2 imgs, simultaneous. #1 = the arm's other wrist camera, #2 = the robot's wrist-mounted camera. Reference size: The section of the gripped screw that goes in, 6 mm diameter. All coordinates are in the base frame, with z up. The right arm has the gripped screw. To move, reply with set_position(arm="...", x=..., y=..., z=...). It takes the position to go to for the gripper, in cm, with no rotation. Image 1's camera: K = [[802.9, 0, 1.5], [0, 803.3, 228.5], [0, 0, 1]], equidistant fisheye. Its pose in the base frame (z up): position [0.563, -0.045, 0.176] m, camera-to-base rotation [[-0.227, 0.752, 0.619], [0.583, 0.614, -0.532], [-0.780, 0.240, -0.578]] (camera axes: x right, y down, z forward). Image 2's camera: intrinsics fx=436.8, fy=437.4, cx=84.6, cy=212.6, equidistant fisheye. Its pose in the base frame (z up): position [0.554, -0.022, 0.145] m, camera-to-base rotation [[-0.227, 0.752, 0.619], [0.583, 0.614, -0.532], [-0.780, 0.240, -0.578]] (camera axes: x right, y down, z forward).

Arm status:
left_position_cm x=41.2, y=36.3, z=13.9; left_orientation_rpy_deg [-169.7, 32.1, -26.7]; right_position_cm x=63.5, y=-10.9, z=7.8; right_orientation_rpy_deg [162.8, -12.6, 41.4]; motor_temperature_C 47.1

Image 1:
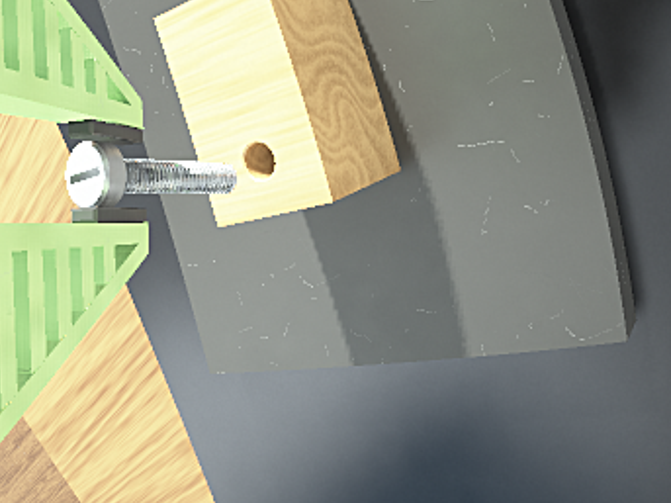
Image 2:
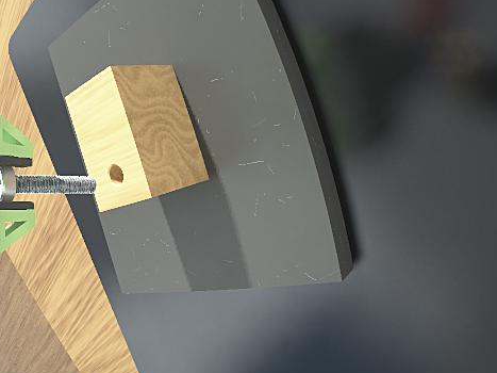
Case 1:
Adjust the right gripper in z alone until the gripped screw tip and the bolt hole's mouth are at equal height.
set_position(arm="right", x=63.5, y=-10.9, z=6.8)
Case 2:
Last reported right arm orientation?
[162.8, -12.6, 41.4]
